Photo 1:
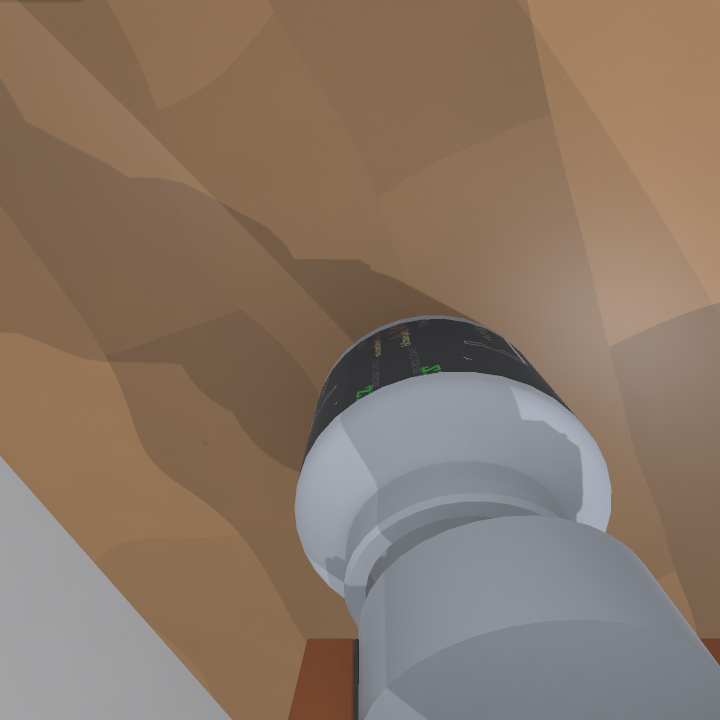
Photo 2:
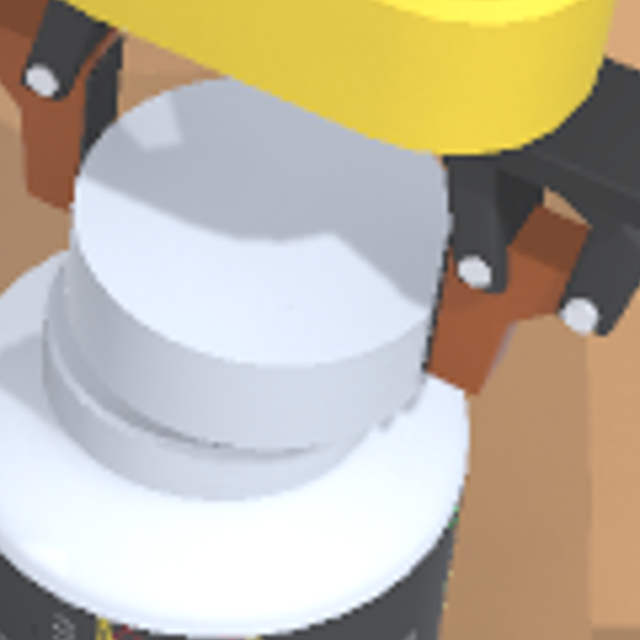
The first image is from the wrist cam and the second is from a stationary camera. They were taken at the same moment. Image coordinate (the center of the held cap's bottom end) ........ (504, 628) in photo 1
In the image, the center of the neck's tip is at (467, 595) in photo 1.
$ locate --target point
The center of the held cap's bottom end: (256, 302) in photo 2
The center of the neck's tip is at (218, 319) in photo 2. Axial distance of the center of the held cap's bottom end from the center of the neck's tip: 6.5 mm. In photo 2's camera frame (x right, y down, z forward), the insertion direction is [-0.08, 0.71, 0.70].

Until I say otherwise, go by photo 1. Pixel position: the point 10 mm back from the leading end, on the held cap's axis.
(523, 688)
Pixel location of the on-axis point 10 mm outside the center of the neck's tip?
(478, 646)
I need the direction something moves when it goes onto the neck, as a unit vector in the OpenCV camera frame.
[0.03, -0.39, 0.92]
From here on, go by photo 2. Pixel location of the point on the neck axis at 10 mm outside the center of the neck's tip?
(223, 270)
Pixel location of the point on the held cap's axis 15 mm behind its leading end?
(267, 229)
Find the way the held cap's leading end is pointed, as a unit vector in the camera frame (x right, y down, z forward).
[-0.11, 0.69, 0.71]
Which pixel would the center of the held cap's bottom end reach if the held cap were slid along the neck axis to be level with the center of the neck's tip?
(253, 333)
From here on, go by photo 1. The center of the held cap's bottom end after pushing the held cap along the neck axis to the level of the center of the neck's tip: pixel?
(495, 596)
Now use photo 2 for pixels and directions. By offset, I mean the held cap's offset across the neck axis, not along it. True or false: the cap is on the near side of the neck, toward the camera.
True
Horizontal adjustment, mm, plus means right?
-5.1 mm
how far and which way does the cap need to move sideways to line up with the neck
5.1 mm left
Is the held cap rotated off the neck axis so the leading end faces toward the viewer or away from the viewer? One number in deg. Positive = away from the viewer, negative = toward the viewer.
0.7
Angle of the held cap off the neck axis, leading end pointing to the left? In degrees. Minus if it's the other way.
1.5
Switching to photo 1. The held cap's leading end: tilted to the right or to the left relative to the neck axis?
Left
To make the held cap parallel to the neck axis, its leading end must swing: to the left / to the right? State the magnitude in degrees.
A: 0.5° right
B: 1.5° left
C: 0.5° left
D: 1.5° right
D
